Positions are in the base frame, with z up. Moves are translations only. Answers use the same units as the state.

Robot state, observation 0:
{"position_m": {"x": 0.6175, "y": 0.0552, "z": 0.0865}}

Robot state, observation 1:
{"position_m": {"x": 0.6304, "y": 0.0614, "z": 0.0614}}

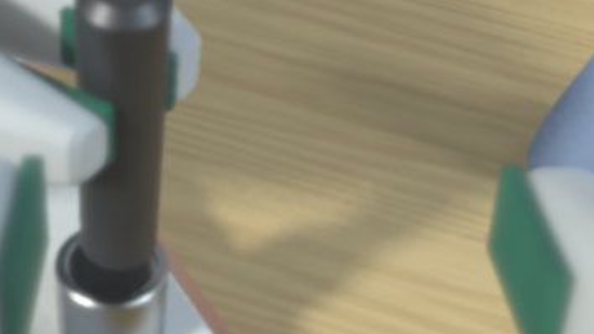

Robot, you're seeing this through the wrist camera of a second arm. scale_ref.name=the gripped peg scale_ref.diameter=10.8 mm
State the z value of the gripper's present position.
0.0614

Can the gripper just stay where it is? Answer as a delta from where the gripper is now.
{"x": 0.0000, "y": 0.0000, "z": 0.0000}

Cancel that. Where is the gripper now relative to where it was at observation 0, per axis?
{"x": 0.0129, "y": 0.0062, "z": -0.0251}
